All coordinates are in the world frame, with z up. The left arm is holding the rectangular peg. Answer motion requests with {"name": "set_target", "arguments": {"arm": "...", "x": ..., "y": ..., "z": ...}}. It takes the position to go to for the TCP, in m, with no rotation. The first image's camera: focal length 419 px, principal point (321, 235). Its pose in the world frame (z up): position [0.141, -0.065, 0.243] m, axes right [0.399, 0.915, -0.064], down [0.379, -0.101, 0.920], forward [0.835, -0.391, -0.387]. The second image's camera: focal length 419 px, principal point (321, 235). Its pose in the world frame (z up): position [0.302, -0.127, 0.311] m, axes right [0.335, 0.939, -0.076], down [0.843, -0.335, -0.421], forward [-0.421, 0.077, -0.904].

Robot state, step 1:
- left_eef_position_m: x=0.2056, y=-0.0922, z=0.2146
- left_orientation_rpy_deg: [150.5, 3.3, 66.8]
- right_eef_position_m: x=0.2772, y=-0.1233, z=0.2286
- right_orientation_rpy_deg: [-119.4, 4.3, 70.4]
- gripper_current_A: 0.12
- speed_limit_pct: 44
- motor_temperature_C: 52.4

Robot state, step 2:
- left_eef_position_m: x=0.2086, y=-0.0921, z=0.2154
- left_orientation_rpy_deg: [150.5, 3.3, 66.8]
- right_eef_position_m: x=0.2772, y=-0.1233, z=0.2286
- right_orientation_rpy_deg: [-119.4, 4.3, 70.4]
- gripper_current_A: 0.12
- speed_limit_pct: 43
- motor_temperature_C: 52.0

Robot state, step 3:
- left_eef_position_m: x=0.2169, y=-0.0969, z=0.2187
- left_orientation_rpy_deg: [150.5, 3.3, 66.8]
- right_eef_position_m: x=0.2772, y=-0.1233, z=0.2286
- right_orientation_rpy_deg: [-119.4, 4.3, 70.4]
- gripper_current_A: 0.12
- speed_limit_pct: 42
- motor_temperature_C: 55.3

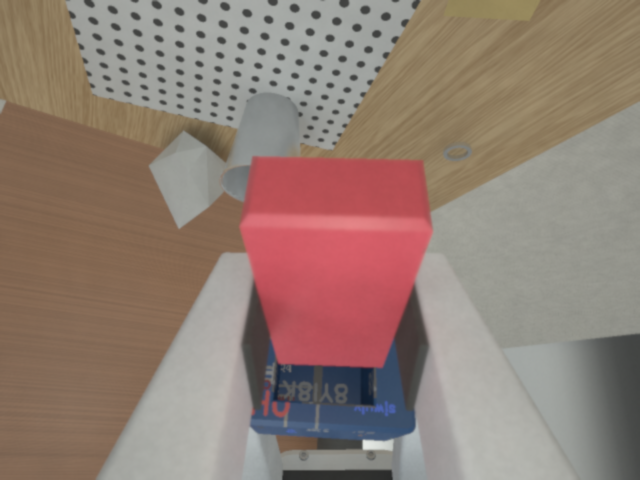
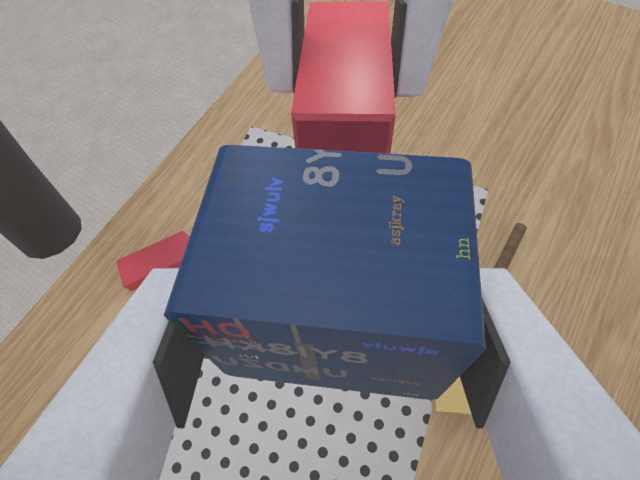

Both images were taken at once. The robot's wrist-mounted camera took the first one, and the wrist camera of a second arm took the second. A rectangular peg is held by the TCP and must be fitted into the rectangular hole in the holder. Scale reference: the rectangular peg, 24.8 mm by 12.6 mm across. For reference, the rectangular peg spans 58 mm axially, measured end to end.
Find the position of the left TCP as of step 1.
x=0.2056, y=-0.0922, z=0.2146
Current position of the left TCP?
x=0.2169, y=-0.0969, z=0.2187
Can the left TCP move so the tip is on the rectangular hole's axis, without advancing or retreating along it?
{"name": "set_target", "arguments": {"arm": "left", "x": 0.2166, "y": -0.0967, "z": 0.2223}}
